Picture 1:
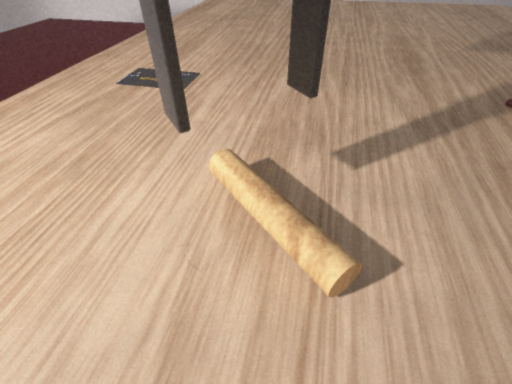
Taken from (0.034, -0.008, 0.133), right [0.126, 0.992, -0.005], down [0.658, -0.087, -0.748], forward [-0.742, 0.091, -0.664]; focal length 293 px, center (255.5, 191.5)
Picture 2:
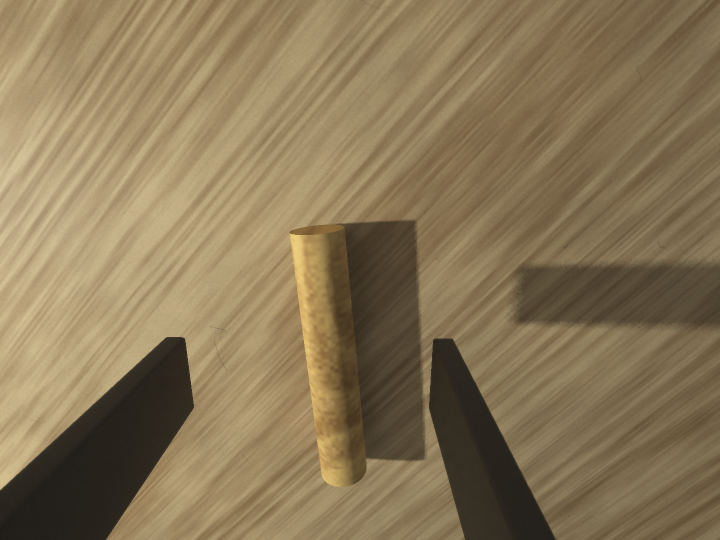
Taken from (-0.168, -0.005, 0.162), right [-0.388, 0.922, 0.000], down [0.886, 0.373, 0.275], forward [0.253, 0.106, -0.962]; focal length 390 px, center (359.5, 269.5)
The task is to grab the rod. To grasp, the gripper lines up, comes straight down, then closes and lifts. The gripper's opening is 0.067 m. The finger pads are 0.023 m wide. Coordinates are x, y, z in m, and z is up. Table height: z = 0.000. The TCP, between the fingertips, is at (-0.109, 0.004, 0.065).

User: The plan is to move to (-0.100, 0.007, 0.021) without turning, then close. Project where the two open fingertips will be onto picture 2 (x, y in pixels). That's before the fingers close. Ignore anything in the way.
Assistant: (237, 336) and (407, 337)

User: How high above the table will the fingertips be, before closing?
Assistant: 0.021 m

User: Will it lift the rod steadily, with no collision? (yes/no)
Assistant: no

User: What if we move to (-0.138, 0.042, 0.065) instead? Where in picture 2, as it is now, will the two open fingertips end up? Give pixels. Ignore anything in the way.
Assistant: (354, 333) and (599, 334)

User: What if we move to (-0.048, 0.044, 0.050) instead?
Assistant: (267, 523) and (449, 524)
